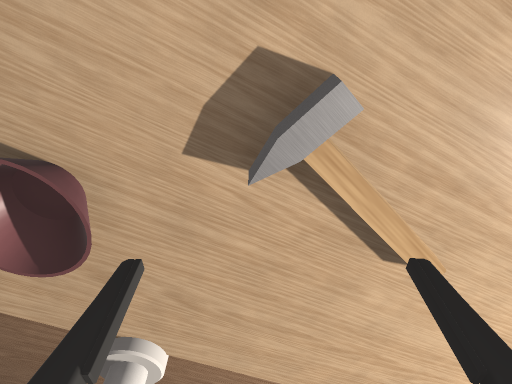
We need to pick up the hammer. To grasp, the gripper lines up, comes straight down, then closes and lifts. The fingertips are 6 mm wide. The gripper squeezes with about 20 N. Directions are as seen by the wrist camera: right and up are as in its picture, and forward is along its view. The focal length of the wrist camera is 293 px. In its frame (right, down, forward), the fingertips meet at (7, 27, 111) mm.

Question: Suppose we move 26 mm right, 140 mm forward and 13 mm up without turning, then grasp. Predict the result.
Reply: A finger hits the hammer on the way in.

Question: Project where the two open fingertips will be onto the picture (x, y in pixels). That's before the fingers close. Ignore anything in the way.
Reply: (236, 208) and (353, 208)

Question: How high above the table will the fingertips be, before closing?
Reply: 14 mm

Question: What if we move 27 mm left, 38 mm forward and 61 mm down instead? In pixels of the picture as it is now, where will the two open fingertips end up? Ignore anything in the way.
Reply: (120, 365) and (316, 365)

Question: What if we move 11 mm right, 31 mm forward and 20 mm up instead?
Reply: (190, 207) and (396, 206)

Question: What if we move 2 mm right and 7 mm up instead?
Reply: (149, 246) and (412, 245)

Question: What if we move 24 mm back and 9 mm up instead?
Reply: (112, 252) and (448, 251)
